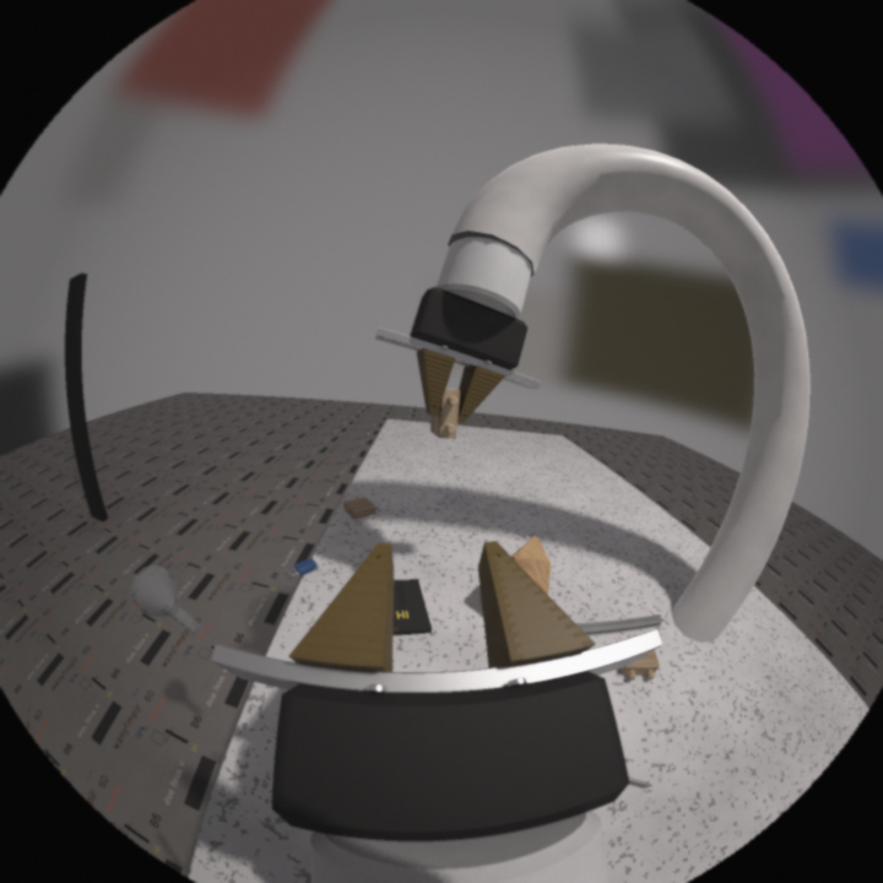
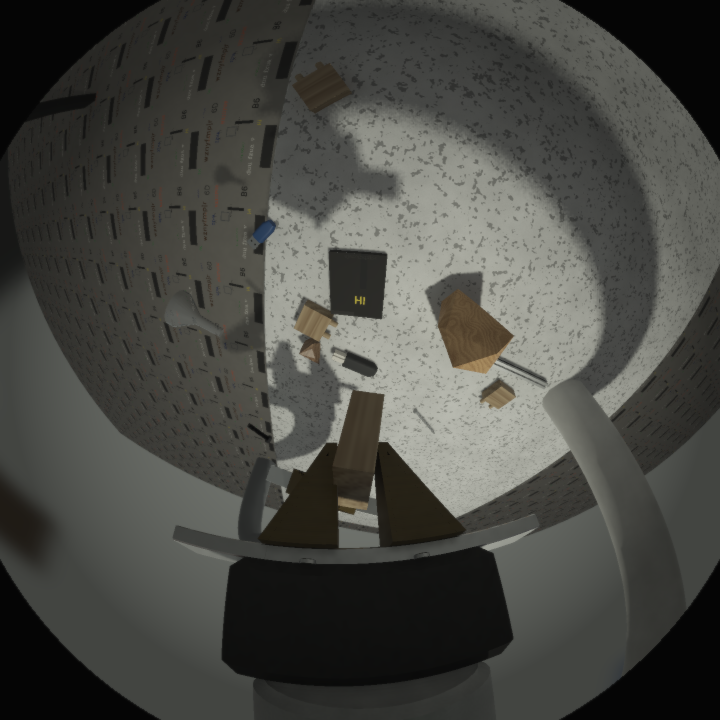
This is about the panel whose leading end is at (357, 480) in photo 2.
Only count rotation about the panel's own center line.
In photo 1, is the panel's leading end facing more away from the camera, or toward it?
toward

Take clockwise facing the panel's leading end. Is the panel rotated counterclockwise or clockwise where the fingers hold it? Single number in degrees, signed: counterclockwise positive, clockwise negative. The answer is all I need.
11.9
